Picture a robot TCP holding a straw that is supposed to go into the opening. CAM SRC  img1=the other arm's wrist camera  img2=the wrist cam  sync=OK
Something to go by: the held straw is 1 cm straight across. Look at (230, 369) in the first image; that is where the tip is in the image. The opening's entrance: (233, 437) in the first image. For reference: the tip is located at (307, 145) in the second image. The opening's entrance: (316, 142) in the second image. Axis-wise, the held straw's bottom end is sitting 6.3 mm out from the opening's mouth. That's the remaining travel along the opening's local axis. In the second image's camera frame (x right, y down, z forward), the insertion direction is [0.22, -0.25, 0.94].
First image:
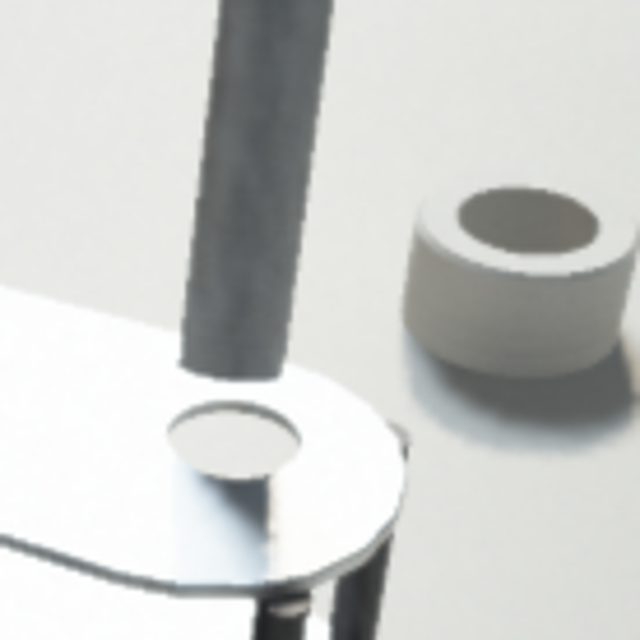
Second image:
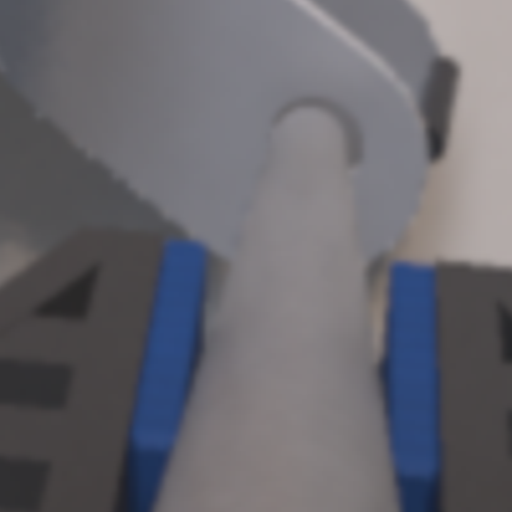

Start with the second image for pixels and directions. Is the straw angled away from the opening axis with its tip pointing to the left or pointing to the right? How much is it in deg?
Left, 2°
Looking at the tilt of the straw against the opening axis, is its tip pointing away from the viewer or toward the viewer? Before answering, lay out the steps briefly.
Tip at (307, 145)
50 mm back along its center line: (303, 194)
If it were straight, that would be at (235, 336)
The difference has a component of 143.2 px toward the viewer
At about 8.66 px/mm, that's 143.2 / 8.66 = 16.5 mm
Its rear end leans asin(16.5 / 50) = 19° that way, so its tip points away from the viewer
Final answer: Away
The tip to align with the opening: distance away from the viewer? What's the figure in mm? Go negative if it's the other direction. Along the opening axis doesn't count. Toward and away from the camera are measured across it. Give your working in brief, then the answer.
The second image: tip at (307, 145), opening at (316, 142)
The first image: tip at (230, 369), opening at (233, 437)
Let g be the gap along the axis, d the offset away from the second image's camera, and s the offset to the right in the second image
s ≈ -0.9 mm
In the second image it looks 0.8 mm out along the axis: 0.42 g + 0.91 d = 0.8
In the first image it looks 6.3 mm out along the axis: 0.81 g - 0.59 d + 0.01 s = 6.3
Solving: g = 6.3 mm, d = -2.0 mm
Final answer: 2.0
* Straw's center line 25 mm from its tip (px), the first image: (263, 102)
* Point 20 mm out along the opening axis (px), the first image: (251, 256)
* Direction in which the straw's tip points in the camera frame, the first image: [-0.05, 0.94, 0.35]
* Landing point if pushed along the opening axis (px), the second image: (314, 126)
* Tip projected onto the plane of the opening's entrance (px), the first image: (224, 424)
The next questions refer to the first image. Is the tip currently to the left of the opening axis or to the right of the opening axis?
Left
